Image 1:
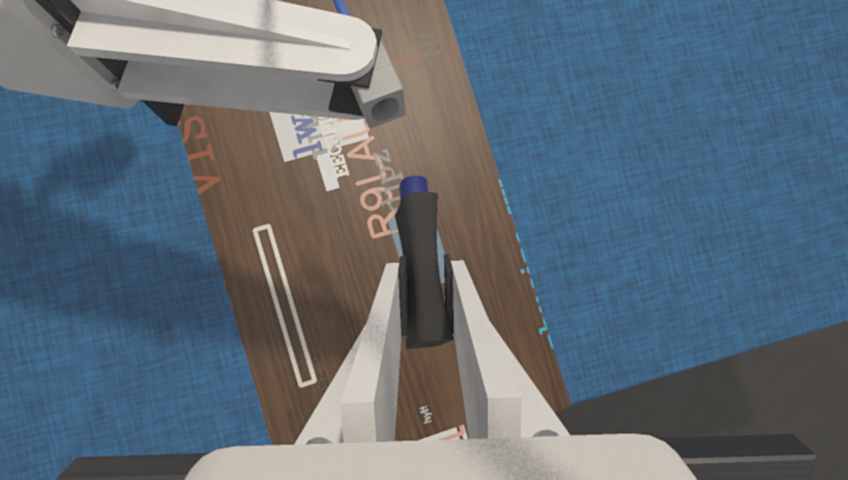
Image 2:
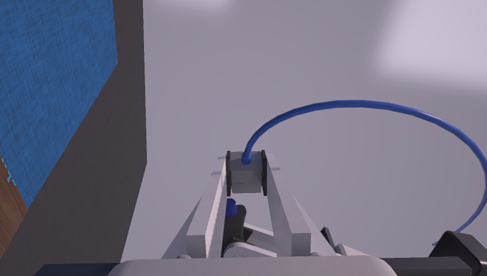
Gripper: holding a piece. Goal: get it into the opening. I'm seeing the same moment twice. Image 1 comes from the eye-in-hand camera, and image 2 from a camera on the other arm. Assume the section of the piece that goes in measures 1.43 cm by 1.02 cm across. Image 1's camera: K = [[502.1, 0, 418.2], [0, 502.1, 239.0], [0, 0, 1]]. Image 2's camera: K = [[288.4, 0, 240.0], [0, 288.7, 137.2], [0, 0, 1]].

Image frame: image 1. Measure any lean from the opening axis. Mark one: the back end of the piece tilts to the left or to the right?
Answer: left
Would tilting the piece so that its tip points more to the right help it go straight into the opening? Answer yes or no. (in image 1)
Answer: no
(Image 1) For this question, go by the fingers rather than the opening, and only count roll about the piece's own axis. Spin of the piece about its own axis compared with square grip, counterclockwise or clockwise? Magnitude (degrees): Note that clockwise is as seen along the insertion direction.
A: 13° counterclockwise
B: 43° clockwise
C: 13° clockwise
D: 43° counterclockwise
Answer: C
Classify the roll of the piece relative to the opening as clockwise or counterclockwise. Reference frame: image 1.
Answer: Clockwise
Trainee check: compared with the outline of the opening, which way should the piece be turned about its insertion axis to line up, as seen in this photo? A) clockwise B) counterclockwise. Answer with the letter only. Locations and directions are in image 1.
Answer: B
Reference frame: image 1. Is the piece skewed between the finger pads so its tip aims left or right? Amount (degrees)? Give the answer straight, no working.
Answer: Left, 4°
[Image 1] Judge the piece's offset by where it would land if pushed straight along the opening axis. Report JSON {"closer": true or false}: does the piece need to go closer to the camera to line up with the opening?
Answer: {"closer": true}
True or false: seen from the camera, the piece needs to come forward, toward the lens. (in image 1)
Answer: True
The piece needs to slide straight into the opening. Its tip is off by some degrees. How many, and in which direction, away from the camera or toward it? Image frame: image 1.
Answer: 4 degrees, away from the camera.
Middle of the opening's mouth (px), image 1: [385, 109]
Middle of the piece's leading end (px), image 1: [412, 182]
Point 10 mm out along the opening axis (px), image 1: [395, 132]
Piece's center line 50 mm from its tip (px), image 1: [425, 312]
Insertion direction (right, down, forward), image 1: [-0.38, -0.89, 0.24]
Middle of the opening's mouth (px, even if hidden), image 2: [246, 183]
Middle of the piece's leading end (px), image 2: [226, 202]
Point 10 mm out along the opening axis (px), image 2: [246, 191]
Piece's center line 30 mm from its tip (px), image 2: [229, 232]
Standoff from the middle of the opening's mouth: 0.0246 m
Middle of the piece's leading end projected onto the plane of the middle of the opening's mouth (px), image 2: [223, 183]
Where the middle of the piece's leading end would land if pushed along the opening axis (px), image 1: [389, 128]
